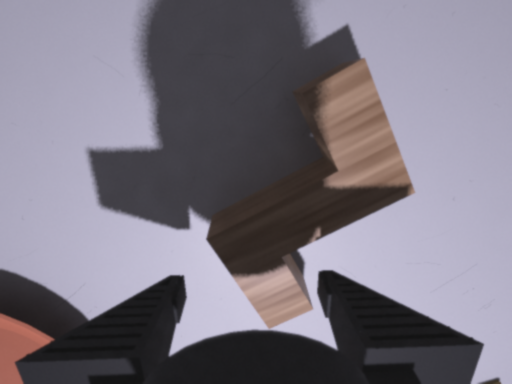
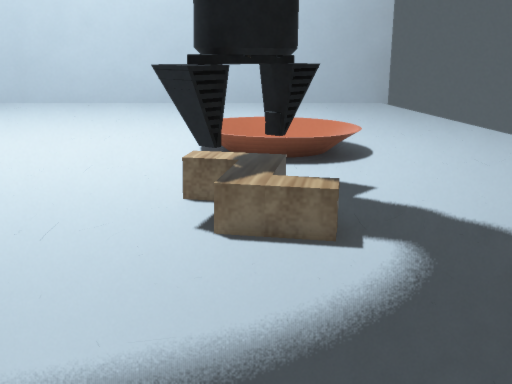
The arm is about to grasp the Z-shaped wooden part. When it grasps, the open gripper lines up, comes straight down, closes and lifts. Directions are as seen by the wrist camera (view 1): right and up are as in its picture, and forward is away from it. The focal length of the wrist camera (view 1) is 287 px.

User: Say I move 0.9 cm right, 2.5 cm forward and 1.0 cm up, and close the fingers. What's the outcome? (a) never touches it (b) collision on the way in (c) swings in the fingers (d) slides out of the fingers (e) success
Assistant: e

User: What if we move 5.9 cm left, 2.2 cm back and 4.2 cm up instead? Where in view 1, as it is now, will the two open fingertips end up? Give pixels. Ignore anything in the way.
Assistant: (24, 199) and (183, 195)

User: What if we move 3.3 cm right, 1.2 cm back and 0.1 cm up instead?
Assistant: (255, 293) and (398, 288)

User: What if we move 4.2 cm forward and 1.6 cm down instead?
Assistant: (202, 289) and (303, 286)
